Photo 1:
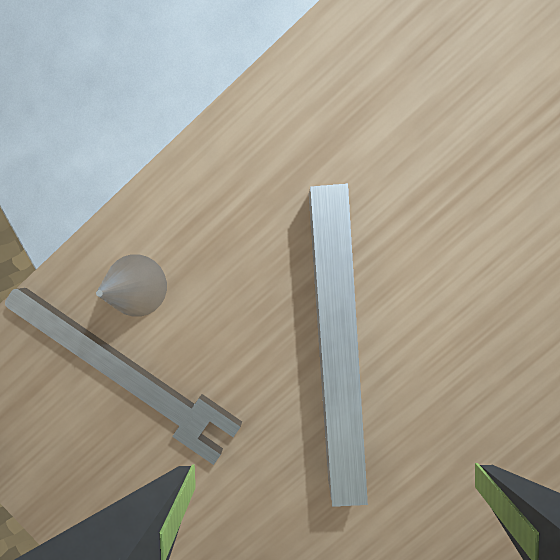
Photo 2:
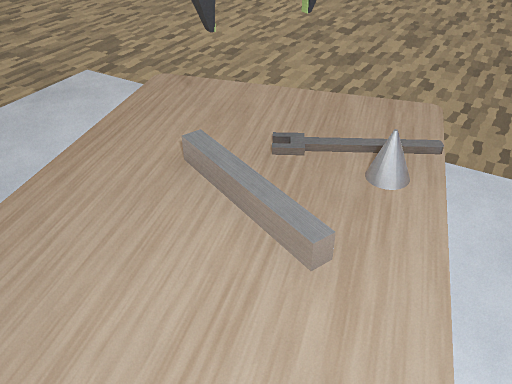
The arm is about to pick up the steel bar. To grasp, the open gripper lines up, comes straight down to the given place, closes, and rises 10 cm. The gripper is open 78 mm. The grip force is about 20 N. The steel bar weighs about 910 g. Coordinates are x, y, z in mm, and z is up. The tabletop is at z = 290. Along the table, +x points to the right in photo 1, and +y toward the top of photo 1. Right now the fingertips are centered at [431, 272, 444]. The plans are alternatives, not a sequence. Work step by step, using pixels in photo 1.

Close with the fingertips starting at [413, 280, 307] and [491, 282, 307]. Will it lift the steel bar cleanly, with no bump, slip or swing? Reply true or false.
Open fingertips: [281, 339] and [408, 337]
Their height above the table: 17 mm
Way in: clear.
The fingers overlap it by 10 mm from their tips.
Width at the pads: 21 mm
Once gripped, the pads press on it head-on.
Weight: about 910 g
Center of mass: [337, 344], 4 mm horizontally from the middle of where it's gripped
The pads can hold that.
Answer: true

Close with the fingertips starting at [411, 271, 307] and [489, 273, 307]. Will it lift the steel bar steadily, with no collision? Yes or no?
Open fingertips: [279, 354] and [405, 353]
Their height above the table: 17 mm
Way in: clear.
The fingers overlap it by 11 mm from their tips.
Width at the pads: 21 mm
Once gripped, the pads press on it head-on.
Weight: about 910 g
Center of mass: [337, 344], 5 mm horizontally from the middle of where it's gripped
The pads can hold that.
Answer: Yes

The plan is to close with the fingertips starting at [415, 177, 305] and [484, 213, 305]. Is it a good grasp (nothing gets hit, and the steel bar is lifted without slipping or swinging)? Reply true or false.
Open fingertips: [284, 496] and [394, 444]
Their height above the table: 15 mm
Way in: clear.
The fingers overlap it by 13 mm from their tips.
Width at the pads: 27 mm
Once gripped, the pads press on it about 25° from head-on.
Weight: about 910 g
Center of mass: [337, 344], 80 mm horizontally from the middle of where it's gripped
That's more twist than the pads can resist.
Answer: false

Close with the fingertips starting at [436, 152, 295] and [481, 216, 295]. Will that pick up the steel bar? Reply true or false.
Open fingertips: [316, 523] and [385, 433]
Their height above the table: 5 mm
Way in: clear.
The fingers overlap it by 22 mm from their tips.
They meet a corner or a slope.
That's too steep for friction to hold.
Answer: false

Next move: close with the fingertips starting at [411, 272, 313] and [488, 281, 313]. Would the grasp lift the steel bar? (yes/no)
Open fingertips: [277, 356] and [406, 341]
Their height above the table: 23 mm
Way in: clear.
The fingers overlap it by 4 mm from their tips.
Width at the pads: 21 mm
Once gripped, the pads press on it head-on.
Weight: about 910 g
Center of mass: [337, 344], 1 mm horizontally from the middle of where it's gripped
The pads can hold that.
Answer: yes
